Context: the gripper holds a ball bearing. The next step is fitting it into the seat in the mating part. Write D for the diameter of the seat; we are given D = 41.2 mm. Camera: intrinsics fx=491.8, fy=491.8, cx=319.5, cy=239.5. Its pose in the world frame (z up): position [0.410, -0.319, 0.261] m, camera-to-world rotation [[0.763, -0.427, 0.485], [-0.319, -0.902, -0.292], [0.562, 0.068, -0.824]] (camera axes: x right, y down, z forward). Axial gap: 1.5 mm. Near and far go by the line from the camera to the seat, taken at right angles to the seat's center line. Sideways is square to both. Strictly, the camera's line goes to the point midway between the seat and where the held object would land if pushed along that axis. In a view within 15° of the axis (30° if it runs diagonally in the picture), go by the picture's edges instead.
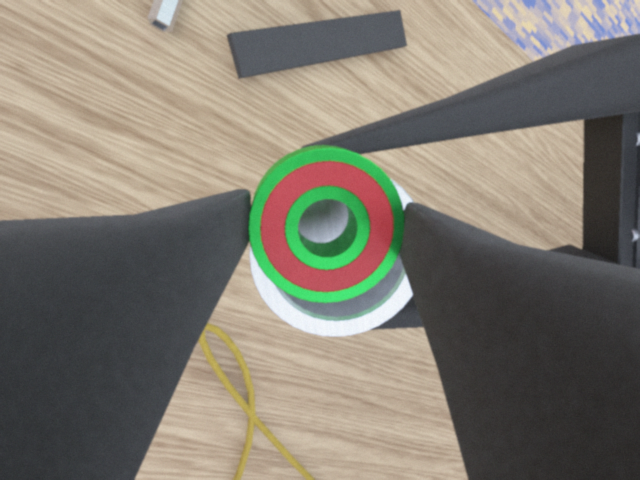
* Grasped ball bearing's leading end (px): (321, 216)
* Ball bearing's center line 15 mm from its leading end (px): (327, 227)
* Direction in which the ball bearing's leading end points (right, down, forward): [-0.10, -0.23, 0.97]
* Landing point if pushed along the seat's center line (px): (321, 215)
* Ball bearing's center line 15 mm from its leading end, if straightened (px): (327, 229)

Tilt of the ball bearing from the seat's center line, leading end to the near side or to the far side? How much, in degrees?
Far side, 2 degrees

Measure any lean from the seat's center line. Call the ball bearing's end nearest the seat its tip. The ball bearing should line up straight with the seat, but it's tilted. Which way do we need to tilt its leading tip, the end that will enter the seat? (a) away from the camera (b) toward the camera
b

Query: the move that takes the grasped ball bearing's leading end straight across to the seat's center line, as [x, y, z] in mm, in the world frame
[1.2, -13.5, 0.7]

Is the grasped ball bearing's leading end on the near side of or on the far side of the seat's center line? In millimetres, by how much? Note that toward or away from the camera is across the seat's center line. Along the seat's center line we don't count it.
Near side, 14 mm

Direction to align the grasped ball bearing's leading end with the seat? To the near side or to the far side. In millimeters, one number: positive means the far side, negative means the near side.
14

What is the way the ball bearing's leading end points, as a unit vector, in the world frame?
[0.50, -0.04, -0.87]

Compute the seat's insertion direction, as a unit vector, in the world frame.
[0.50, 0.00, -0.86]

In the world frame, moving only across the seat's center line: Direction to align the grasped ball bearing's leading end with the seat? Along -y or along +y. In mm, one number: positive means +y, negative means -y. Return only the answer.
-13
